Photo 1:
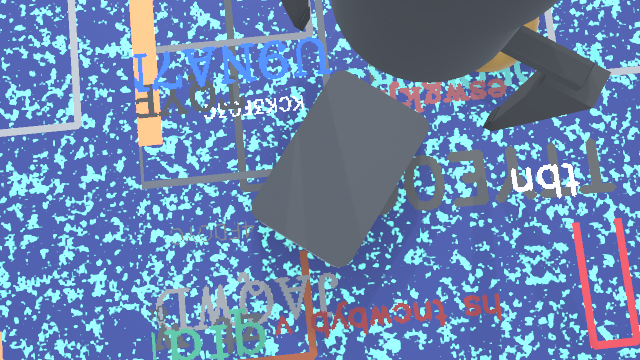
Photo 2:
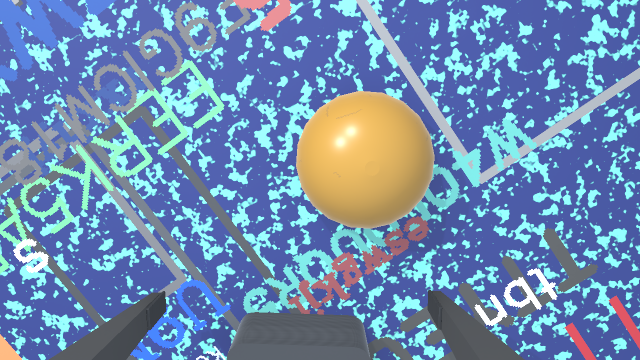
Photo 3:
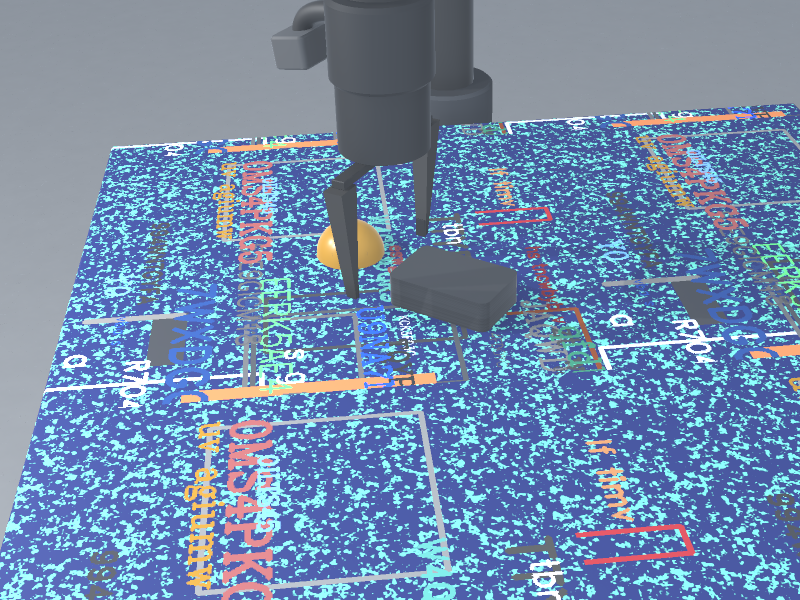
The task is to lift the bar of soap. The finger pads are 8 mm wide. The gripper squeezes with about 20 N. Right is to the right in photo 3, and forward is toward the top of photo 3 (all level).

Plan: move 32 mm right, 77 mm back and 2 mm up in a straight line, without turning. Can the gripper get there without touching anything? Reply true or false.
false
